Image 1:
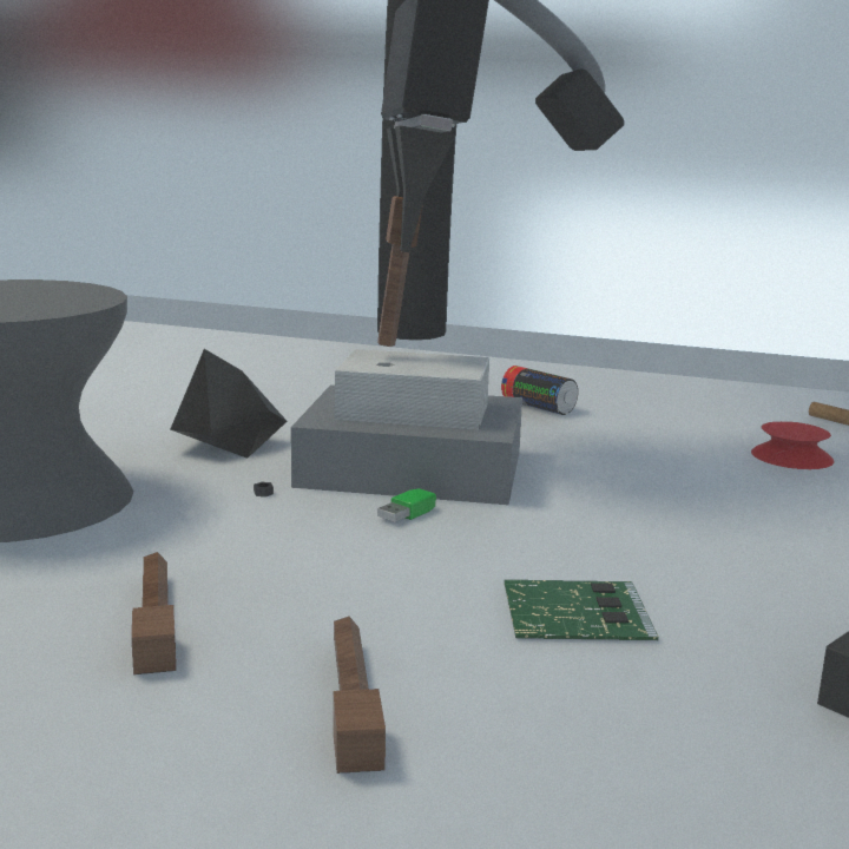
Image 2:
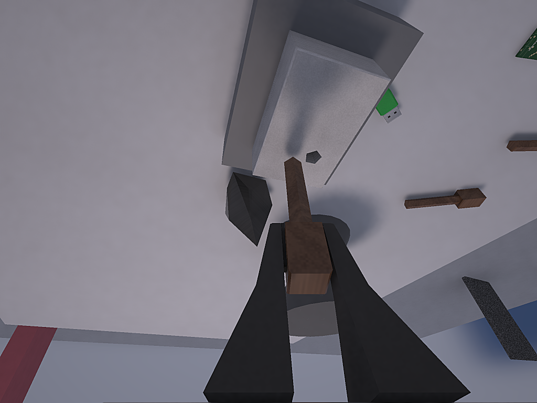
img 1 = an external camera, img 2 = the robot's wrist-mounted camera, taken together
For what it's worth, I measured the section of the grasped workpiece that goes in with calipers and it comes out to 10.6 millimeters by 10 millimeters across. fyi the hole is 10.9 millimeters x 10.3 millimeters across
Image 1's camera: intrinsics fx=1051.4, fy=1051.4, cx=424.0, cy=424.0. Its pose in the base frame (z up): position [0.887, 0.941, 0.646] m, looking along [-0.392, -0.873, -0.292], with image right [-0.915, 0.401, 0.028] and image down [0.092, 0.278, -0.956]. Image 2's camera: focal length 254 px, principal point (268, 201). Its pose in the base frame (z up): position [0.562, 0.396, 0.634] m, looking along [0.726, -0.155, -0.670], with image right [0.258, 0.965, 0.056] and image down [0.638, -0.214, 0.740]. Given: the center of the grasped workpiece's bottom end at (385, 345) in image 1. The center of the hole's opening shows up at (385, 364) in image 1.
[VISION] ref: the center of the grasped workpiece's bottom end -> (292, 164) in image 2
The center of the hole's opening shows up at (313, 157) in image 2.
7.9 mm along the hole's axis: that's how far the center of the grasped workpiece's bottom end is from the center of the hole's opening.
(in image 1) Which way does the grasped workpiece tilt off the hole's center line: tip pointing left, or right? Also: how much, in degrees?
7° left
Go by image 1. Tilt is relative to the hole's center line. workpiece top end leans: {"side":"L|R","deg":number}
{"side":"R","deg":7}
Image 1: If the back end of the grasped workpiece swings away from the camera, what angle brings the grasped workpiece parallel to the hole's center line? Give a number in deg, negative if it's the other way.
-4
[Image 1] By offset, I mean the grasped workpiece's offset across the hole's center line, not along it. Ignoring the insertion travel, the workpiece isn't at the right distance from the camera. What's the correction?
Bring it closer to the camera.
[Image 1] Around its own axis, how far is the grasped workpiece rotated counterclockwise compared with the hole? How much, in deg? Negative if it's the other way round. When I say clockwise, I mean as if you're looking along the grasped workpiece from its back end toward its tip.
17
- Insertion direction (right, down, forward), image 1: [-0.03, 0.96, 0.29]
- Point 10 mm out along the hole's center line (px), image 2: (315, 167)
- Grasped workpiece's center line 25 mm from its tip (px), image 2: (295, 188)
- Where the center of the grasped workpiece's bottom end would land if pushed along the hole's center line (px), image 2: (290, 156)
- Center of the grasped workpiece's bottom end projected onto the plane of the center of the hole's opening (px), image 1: (385, 358)
